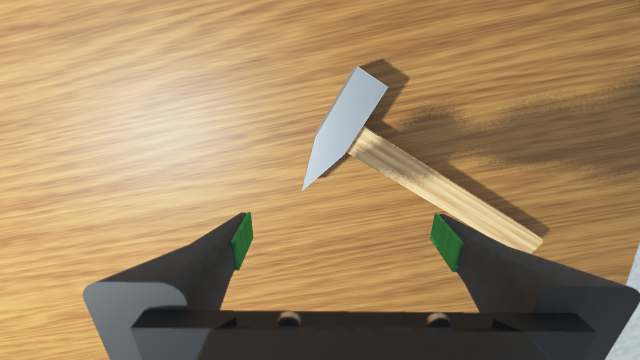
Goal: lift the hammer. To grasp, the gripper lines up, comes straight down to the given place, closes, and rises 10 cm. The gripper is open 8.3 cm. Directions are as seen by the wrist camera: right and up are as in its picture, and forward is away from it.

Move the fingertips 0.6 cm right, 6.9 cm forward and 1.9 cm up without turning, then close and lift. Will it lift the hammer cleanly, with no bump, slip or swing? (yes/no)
no

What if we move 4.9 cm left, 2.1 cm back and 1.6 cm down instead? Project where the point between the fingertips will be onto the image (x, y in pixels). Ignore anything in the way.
[216, 278]

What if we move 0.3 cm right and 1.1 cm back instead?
[352, 230]

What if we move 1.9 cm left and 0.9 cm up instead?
[301, 207]

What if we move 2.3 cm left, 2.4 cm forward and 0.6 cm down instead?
[297, 228]

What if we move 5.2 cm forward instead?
[335, 211]

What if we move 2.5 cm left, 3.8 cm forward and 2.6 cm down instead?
[295, 257]

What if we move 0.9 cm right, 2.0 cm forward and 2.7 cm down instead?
[354, 268]

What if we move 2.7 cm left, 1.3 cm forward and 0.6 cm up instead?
[286, 209]
